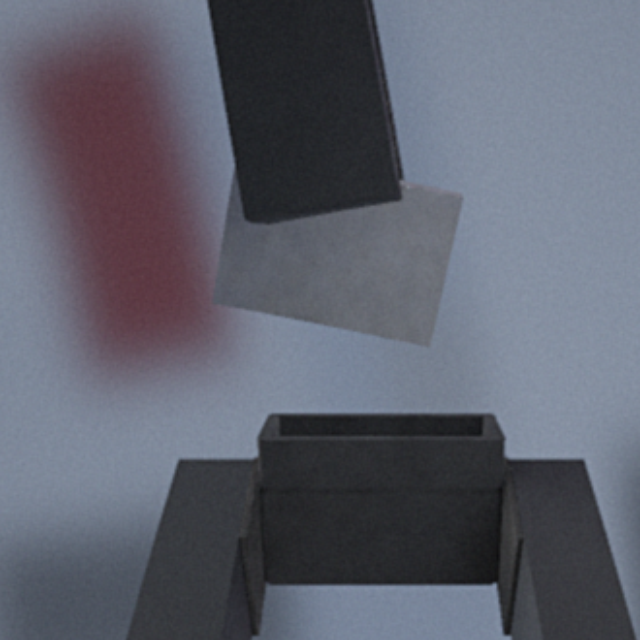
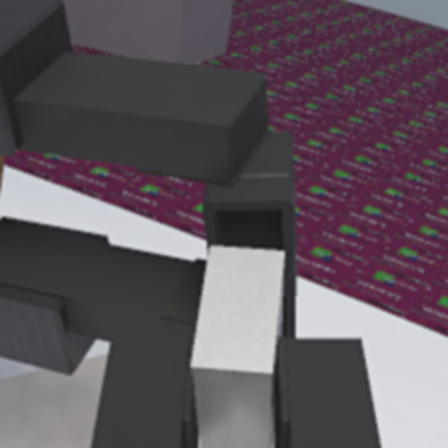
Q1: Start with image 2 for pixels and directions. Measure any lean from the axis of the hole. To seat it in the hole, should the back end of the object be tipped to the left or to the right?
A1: right

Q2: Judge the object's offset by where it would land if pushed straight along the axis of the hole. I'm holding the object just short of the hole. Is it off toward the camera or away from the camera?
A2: It's off toward the camera.

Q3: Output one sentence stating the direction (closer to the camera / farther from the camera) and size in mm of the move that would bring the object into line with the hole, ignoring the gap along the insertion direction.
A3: Move it 8 mm farther from the camera.

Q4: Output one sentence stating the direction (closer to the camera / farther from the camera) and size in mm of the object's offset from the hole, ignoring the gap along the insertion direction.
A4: The object is 8 mm closer to the camera.

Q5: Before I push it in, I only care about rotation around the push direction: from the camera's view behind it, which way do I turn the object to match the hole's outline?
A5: Counterclockwise

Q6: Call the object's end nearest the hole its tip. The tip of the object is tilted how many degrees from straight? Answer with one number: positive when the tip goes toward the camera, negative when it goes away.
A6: +12°
